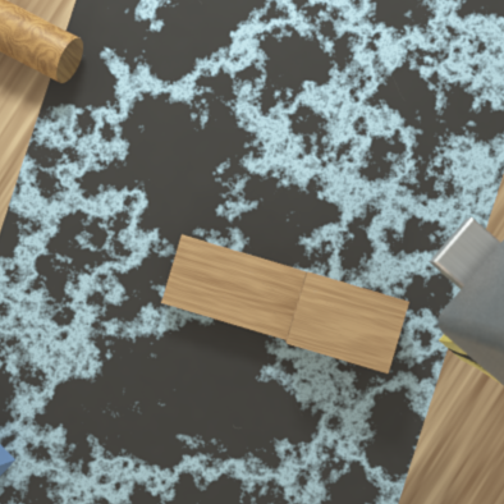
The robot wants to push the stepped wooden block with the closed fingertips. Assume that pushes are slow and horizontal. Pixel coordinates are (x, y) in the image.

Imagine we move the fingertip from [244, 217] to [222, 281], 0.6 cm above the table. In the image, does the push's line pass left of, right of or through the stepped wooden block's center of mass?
Left of it

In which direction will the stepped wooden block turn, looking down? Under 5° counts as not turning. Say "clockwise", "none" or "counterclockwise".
counterclockwise
